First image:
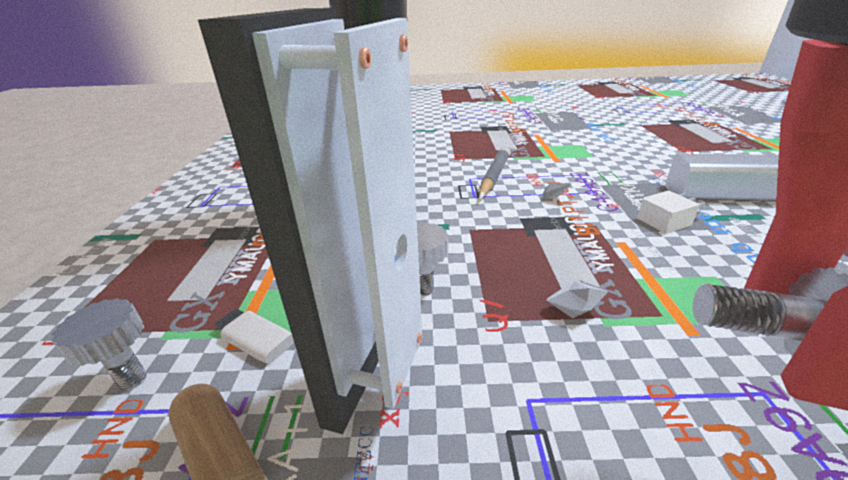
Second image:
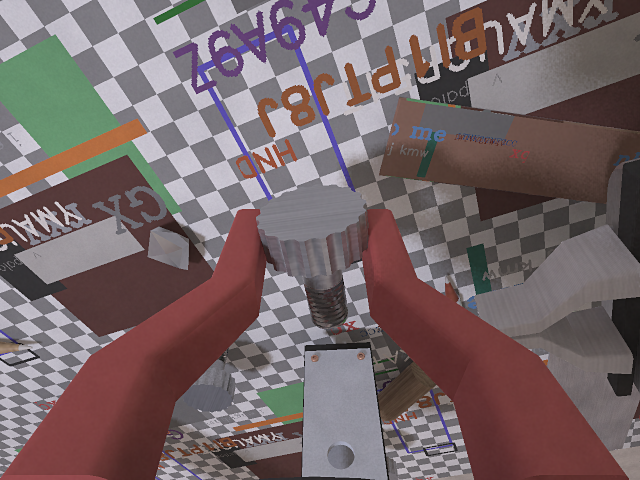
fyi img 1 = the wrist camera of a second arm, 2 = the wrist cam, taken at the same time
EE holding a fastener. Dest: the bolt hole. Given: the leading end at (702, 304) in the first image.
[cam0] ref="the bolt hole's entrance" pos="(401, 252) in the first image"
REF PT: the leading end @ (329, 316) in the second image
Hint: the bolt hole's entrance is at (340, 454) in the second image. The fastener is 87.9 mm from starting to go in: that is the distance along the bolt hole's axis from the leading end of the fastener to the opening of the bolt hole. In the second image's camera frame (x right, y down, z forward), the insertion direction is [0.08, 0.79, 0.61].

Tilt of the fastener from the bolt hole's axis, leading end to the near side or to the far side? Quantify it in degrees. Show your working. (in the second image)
If it were straight, the fastener would be seen about 42° from end-on
It's seen about 45° from end-on
Its tail end leans 45 - 42 = 3° to the far side, so its leading end points to the near side
Answer: Near side, 3 deg
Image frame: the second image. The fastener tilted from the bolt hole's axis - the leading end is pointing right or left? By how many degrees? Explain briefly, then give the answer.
Leading end at (329, 316)
30 mm back along its center line: (315, 237)
If it were straight, that would be at (323, 239)
The difference has a component of 7.9 px left
At about 3.72 px/mm, that's 7.9 / 3.72 = 2.1 mm
Its tail end leans asin(2.1 / 30) = 4° that way, so its leading end points right
Answer: Right, 4 deg
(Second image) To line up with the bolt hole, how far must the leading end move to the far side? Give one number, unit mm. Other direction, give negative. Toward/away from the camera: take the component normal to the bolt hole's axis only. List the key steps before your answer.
The second image: leading end at (329, 316), bolt hole at (340, 454)
The first image: leading end at (702, 304), bolt hole at (401, 252)
Let g be the gap along the axis, d the offset away from the second image's camera, and s the offset to the right in the second image
s ≈ 0.1 mm
In the second image it looks 38.5 mm out along the axis: 0.41 g + 0.91 d = 38.5
In the first image it looks 84.0 mm out along the axis: 0.95 g + 0.19 d - 0.24 s = 84.0
Solving: g = 87.9 mm, d = 2.7 mm
Answer: -2.7
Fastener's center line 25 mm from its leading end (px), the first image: (806, 319)
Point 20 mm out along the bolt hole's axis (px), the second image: (339, 432)
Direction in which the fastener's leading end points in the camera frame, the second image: [0.15, 0.81, 0.57]
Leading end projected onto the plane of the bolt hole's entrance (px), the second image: (340, 449)
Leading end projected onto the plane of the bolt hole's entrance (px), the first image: (401, 258)
